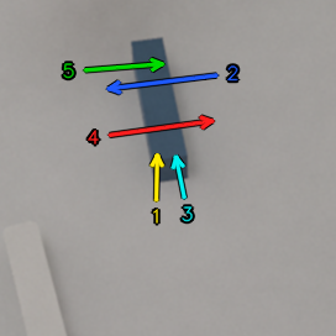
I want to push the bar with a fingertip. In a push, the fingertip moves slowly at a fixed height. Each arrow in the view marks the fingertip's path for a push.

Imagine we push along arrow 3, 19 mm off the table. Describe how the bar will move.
It slides along with almost no turn.
